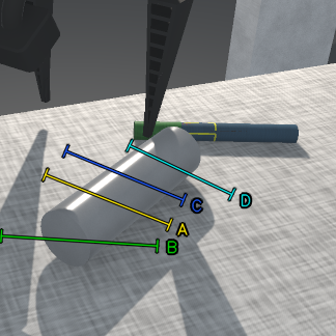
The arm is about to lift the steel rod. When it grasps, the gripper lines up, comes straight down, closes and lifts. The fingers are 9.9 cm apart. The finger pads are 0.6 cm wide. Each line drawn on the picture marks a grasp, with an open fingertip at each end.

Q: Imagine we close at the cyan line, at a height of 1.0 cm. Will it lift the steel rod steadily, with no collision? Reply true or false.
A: false
